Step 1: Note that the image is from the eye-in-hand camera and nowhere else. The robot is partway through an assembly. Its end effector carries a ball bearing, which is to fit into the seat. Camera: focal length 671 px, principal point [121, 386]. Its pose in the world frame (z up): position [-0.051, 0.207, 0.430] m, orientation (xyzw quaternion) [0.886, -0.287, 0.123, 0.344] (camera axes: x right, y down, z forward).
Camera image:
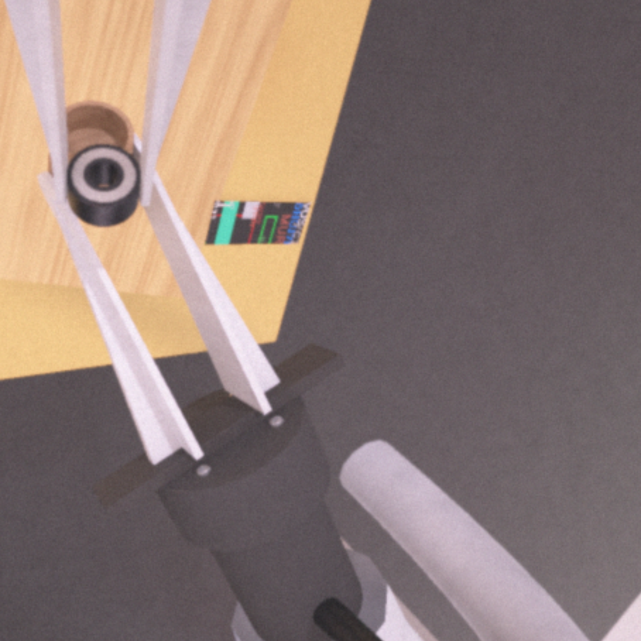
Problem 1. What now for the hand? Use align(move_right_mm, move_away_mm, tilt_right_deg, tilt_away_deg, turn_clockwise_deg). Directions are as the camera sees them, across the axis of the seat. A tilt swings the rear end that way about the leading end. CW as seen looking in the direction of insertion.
align(-4.3, 25.2, 2, 3, 0)
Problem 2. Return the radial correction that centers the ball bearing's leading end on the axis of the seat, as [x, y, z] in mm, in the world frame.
[11.7, 9.4, -20.7]
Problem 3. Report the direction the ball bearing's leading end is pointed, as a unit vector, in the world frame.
[-0.20, -0.82, -0.53]
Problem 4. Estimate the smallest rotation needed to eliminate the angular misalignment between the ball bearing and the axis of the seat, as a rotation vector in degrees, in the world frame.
[-1, 2, -3]
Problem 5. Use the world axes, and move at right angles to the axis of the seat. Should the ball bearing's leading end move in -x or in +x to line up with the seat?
+x
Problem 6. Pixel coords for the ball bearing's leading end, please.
[103, 196]
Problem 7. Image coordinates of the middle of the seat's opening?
[93, 132]
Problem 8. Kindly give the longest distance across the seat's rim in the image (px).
71
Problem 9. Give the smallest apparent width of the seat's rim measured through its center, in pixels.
56
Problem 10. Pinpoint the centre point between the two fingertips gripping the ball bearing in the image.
[103, 187]
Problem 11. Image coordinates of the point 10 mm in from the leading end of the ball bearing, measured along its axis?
[103, 174]
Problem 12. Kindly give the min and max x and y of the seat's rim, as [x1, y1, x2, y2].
[57, 104, 128, 161]
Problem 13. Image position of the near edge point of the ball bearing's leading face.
[101, 227]
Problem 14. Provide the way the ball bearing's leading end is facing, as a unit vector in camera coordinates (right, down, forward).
[-0.04, 0.32, 0.95]
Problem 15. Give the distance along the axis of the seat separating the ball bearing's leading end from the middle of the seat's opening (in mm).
2
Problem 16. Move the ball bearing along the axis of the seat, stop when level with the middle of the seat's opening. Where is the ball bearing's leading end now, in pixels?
[103, 201]
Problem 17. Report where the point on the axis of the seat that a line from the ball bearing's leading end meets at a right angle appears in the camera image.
[93, 127]
